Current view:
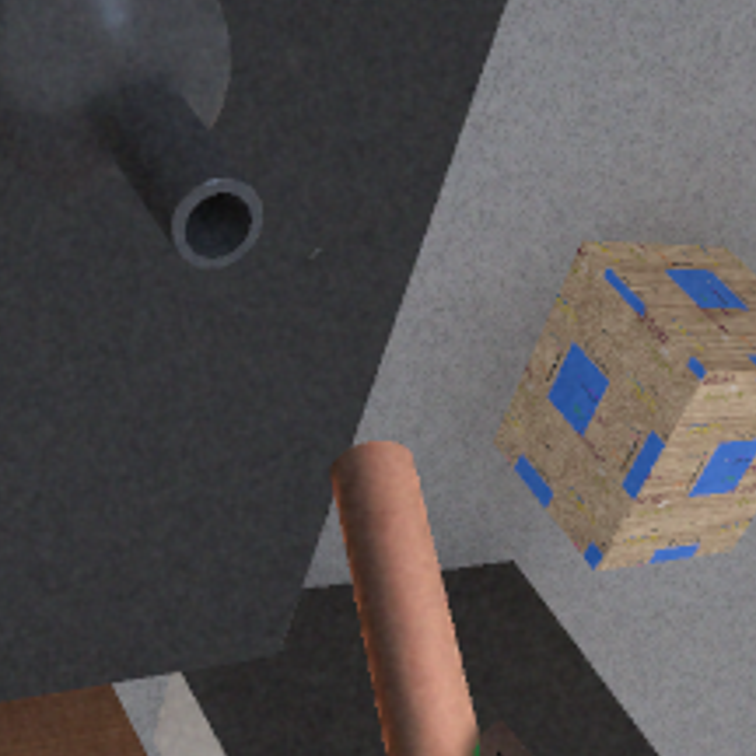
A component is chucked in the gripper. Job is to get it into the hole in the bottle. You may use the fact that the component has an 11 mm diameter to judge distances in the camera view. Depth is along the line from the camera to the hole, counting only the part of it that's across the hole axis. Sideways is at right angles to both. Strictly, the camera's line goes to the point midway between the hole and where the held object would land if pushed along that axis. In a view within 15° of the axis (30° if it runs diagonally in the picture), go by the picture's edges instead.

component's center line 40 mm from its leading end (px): (432, 742)
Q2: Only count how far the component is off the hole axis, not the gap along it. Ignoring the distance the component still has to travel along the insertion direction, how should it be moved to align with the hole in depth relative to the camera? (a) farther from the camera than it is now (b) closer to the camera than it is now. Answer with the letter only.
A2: a
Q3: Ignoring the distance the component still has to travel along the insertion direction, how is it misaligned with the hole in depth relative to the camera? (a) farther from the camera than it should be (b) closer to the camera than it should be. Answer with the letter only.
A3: b
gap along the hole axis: 69.1 mm
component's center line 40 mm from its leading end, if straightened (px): (531, 692)
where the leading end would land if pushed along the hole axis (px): (167, 178)
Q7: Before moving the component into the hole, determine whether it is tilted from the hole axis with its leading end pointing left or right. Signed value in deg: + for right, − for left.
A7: 18.6
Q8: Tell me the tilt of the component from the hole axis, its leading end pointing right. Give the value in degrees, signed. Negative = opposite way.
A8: 18.6
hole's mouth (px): (218, 226)
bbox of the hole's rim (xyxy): [185, 192, 251, 258]
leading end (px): (372, 468)
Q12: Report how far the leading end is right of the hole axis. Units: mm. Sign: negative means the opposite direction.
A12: -2.2
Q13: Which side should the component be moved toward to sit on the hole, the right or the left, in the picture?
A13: right
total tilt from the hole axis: 18.6°
